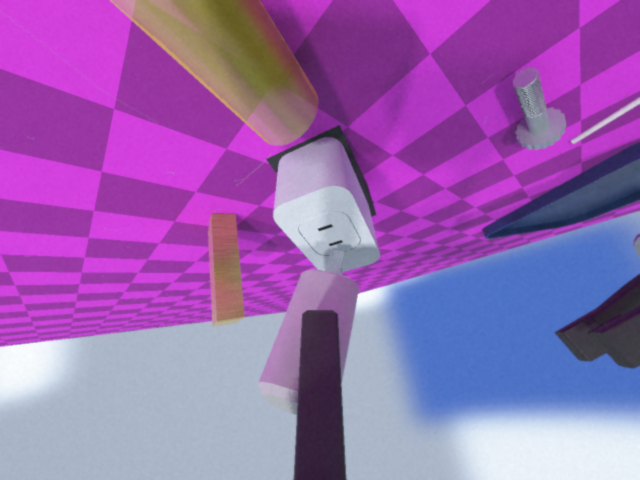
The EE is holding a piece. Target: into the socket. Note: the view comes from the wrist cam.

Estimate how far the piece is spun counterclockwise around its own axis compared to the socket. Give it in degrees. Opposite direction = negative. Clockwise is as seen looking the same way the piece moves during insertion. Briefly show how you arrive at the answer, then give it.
Across its tip, its midline runs from (331, 258) to (344, 261)
Matched to the socket, that would run from (331, 260) to (343, 259)
So it's rolled about 24° clockwise
Final answer: -24
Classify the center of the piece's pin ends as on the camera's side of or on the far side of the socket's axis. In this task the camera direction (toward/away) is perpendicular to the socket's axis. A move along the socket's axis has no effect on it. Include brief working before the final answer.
Tip at (337, 259), socket at (330, 235)
Gap along the axis ≈ 6.9 mm
Pushed straight in, it lands at (336, 248)
Its miss has a component of 13.0 px away from the camera
Scale that way ≈ 1.27 px/mm
Offset = 13.0 / 1.27 = 10.2 mm
Final answer: far side
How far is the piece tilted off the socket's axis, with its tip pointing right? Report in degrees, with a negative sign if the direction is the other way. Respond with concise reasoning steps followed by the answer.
Tip at (337, 259)
50 mm back along its center line: (307, 365)
If it were straight, that would be at (349, 374)
The difference has a component of 40.5 px left
At about 2.81 px/mm, that's 40.5 / 2.81 = 14.4 mm
Its back end leans asin(14.4 / 50) = 17° that way, so its tip points right
Final answer: 17
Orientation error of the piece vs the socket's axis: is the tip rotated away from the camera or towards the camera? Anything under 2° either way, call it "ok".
away
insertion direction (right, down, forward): [-0.04, -0.78, 0.63]
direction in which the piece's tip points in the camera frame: [0.26, -0.69, 0.67]
